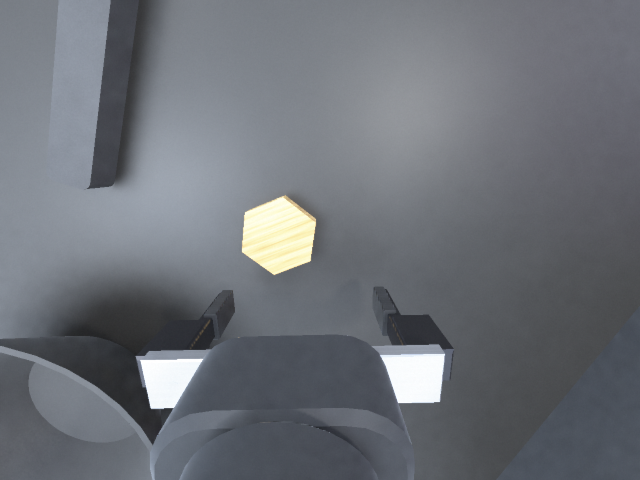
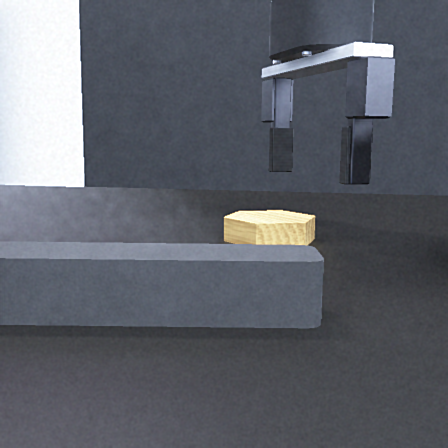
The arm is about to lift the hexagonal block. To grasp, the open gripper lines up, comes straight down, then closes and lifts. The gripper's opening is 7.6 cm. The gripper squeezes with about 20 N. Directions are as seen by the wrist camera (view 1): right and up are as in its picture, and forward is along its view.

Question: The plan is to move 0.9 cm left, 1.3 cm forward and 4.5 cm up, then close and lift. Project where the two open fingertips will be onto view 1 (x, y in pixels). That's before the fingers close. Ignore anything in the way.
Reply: (226, 220) and (353, 217)

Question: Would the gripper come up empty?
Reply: No

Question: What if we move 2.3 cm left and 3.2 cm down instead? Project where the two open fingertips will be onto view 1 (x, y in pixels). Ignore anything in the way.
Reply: (193, 358) and (331, 355)

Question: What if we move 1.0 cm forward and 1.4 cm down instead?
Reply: (239, 321) and (369, 318)

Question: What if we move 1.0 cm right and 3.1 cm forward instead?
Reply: (263, 290) and (379, 288)

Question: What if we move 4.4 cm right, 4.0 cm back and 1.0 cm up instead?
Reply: (313, 297) and (498, 293)
